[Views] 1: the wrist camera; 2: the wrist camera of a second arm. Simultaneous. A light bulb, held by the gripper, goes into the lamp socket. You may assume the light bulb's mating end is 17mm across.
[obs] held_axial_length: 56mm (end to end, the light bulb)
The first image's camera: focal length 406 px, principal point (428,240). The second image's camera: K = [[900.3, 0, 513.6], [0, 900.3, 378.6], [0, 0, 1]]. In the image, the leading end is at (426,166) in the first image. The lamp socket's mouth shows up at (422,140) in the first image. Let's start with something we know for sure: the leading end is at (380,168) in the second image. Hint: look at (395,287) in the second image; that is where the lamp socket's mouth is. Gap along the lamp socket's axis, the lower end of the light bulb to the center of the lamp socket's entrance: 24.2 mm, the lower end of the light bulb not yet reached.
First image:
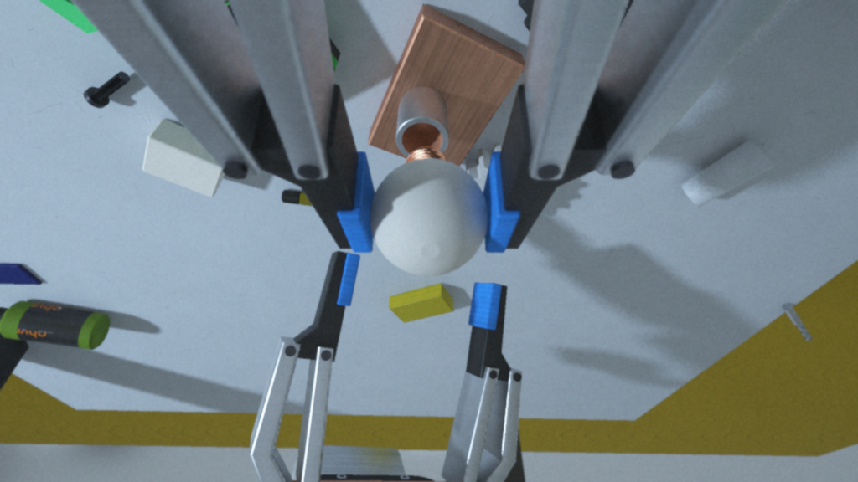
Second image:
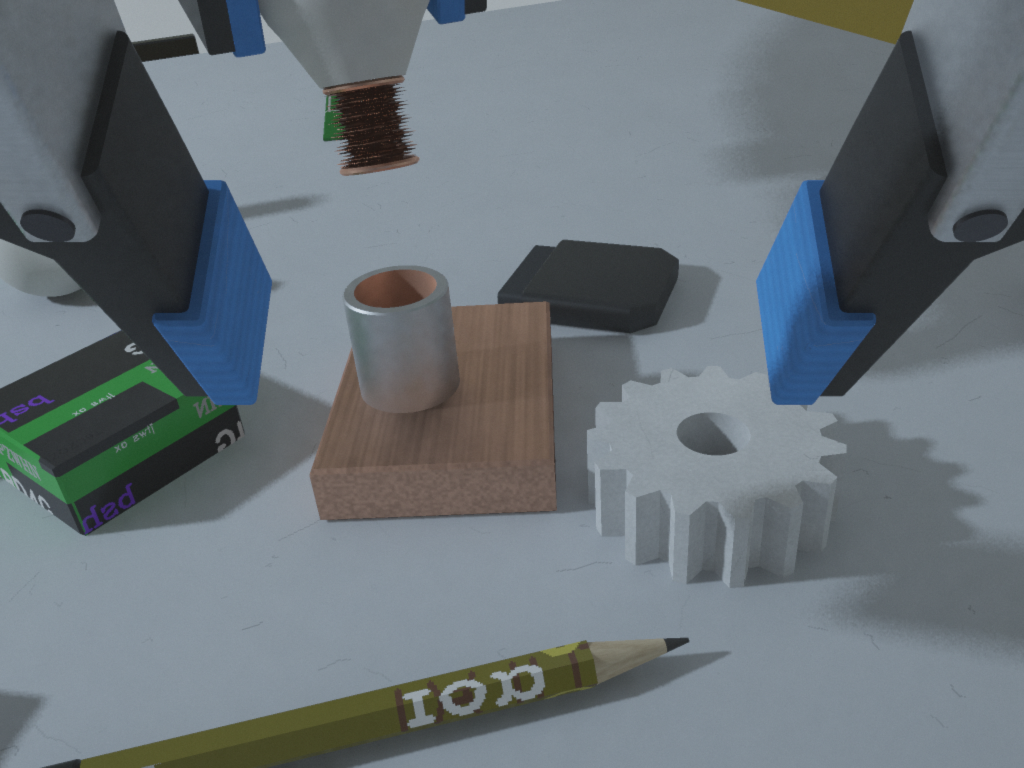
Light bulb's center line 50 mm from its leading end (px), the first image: (429,239)
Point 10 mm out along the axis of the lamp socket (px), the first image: (421,155)
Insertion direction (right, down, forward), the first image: [0.00, -0.76, 0.65]
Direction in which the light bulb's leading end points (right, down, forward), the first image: [-0.02, -0.56, 0.83]
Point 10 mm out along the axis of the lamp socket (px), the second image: (388,244)
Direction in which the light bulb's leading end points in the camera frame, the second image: [0.15, 0.94, 0.31]
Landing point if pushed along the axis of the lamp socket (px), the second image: (396,275)
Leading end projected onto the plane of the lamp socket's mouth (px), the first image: (427,129)
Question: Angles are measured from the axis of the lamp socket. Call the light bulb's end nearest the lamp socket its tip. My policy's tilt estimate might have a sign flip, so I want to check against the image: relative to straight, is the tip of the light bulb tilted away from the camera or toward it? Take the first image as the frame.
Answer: The tip is tilted away from the camera.
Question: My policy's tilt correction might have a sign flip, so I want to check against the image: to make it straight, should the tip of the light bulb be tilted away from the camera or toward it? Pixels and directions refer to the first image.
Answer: The tip should be tilted toward the camera.
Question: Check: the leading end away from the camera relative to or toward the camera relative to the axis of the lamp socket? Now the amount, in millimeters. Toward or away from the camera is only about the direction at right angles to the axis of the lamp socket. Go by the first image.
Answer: Toward, 5 mm
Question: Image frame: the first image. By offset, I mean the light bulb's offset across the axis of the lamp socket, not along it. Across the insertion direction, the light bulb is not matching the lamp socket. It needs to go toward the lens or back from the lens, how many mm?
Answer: Back from the lens, 5 mm.
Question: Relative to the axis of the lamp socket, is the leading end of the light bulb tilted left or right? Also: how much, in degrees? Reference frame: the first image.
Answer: Left, 1 degree
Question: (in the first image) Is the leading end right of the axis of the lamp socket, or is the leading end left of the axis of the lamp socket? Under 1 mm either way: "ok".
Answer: Right
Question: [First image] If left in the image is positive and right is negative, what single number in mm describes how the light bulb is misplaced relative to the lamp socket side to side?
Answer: -2 mm
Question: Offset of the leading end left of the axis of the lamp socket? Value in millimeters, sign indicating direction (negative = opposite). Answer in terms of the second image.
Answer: -1
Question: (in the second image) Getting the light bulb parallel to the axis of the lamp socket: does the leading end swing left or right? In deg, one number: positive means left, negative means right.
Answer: 2
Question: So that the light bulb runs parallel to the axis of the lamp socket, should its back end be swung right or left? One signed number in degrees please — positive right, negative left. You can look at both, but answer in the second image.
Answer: 2
